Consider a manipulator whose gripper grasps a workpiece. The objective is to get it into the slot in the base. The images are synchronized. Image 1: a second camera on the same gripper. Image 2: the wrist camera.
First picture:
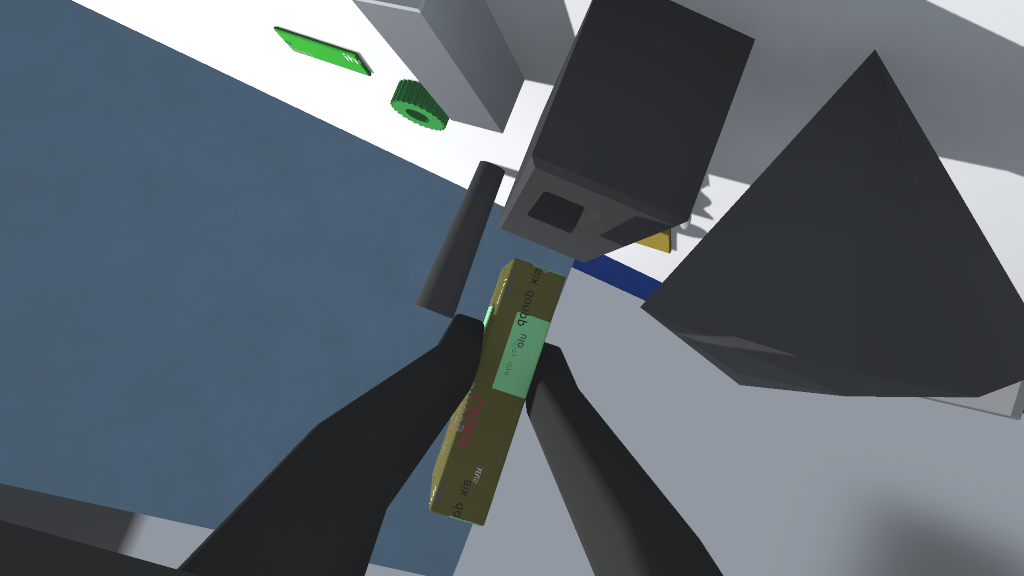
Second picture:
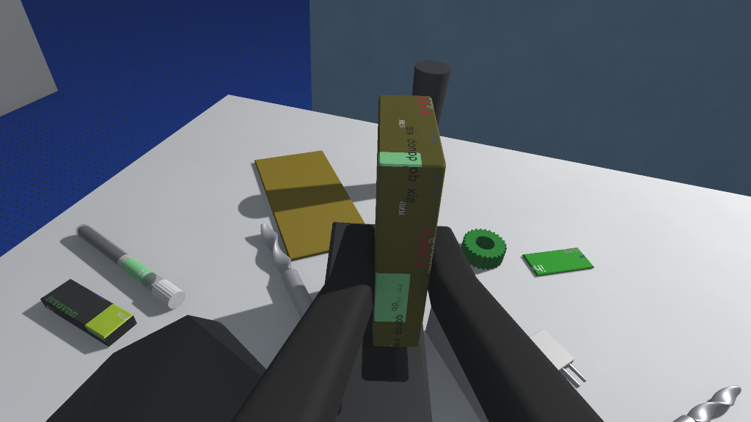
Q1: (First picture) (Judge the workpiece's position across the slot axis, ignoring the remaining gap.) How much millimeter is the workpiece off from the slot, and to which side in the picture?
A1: 2.0 mm to the left
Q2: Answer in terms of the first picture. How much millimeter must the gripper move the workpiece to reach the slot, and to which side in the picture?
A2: 2.0 mm to the right
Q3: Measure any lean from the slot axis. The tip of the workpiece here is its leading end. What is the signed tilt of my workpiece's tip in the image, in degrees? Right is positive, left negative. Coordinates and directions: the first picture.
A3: -3°
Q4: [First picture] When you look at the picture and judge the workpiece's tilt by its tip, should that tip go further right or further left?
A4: The tip should go further right.
